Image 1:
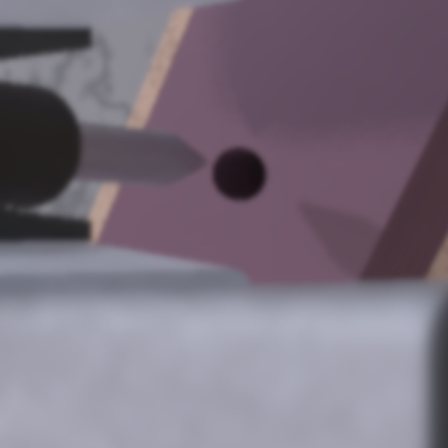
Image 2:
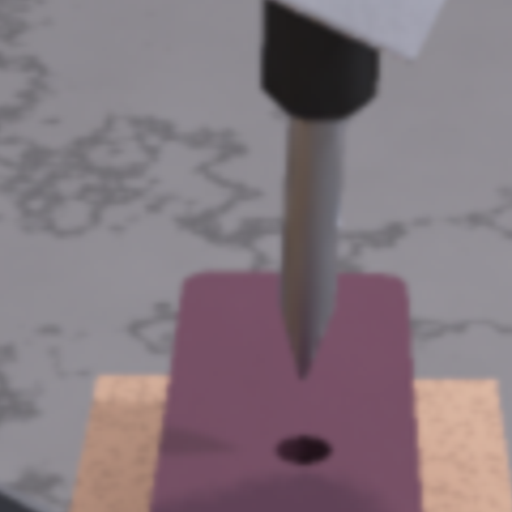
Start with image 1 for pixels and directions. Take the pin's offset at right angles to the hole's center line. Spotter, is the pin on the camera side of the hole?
Yes
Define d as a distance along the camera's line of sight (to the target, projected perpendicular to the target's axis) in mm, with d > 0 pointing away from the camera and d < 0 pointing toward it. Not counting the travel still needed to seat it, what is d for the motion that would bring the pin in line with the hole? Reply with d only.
0.8
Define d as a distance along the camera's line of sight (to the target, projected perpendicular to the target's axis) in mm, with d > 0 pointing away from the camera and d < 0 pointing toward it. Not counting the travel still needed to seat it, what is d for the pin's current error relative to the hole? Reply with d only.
-0.8
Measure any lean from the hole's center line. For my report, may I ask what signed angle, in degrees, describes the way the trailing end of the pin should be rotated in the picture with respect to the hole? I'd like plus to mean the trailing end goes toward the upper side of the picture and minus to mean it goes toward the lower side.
-3°
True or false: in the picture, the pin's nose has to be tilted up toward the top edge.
True
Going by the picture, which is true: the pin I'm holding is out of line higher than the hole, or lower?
higher
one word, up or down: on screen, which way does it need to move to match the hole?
down
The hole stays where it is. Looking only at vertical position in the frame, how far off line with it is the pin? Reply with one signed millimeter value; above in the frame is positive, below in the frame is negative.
+1.4 mm
